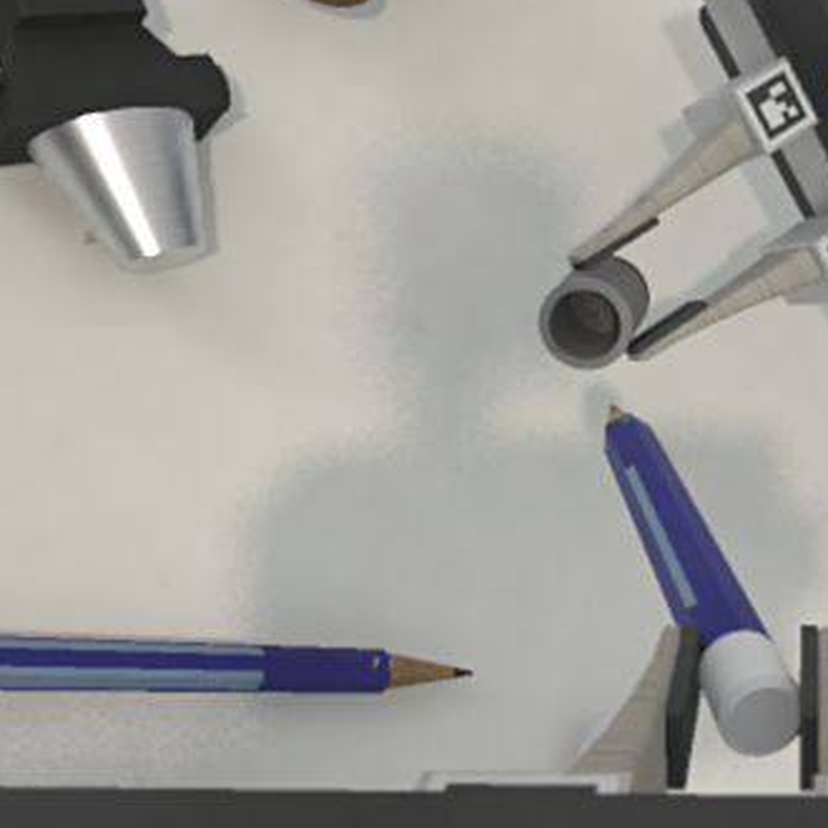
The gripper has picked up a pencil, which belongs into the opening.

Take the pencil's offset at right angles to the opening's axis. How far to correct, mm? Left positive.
9 mm
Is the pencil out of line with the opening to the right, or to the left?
right
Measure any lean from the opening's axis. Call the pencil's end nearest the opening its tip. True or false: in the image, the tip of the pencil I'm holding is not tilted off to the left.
False
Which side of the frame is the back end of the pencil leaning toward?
Right
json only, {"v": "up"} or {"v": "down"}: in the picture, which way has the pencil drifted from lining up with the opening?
{"v": "down"}
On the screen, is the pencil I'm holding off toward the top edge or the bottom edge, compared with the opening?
bottom
